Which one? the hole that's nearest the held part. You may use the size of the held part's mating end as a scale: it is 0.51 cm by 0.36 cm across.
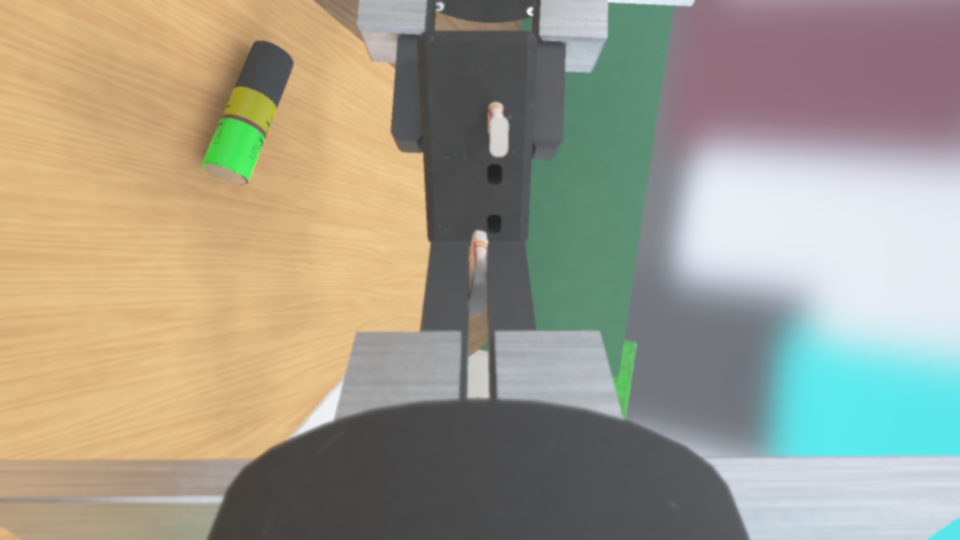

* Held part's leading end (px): [478, 238]
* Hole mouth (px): [494, 224]
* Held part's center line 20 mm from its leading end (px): [478, 274]
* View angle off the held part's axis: 26°
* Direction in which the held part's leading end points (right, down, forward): [0.00, -0.49, 0.87]
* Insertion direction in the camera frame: [0.00, -0.44, 0.90]
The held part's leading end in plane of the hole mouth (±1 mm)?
No
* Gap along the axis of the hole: 5 mm
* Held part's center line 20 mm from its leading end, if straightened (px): [478, 270]
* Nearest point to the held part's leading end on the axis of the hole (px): [494, 230]
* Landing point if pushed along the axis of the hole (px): [478, 231]
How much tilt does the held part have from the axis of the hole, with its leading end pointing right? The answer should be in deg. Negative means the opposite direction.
0
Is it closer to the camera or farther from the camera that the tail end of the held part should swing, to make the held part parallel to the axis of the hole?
Closer
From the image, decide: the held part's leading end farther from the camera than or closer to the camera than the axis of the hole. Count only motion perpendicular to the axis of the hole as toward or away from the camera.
Farther
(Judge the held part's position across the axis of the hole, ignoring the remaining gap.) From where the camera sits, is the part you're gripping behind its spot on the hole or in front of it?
Behind
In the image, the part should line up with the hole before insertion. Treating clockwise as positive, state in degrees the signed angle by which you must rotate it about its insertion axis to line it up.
-12°
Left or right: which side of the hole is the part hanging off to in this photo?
left
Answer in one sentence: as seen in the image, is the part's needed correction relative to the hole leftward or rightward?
Its needed correction is rightward.
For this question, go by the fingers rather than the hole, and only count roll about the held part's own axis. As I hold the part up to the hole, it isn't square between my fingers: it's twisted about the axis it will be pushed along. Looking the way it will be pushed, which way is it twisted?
Clockwise
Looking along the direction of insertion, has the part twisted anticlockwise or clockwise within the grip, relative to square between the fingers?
clockwise
